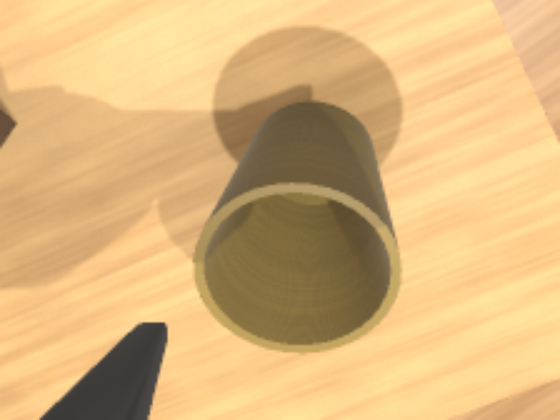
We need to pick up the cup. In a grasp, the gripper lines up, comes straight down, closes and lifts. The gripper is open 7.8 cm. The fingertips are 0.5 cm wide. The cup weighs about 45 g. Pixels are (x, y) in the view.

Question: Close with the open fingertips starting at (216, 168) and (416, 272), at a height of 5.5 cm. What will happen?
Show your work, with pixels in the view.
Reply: Way in: clear.
The fingers overlap it by 1.7 cm from their tips.
Width at the pads: 6.4 cm
Once gripped, the pads press on it about 10° from head-on.
Weight: about 45 g
Center of mass: (306, 205), 1.0 cm horizontally from the middle of where it's gripped
The pads can hold that.
Answer: It's held firmly, and lifts cleanly.
